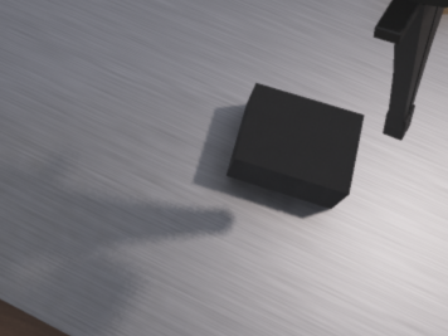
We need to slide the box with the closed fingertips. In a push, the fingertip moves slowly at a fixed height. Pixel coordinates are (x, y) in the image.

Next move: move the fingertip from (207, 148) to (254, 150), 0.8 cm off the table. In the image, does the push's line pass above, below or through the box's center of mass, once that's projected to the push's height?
Through it

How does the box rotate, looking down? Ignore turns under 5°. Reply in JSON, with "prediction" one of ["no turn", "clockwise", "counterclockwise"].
{"prediction": "no turn"}
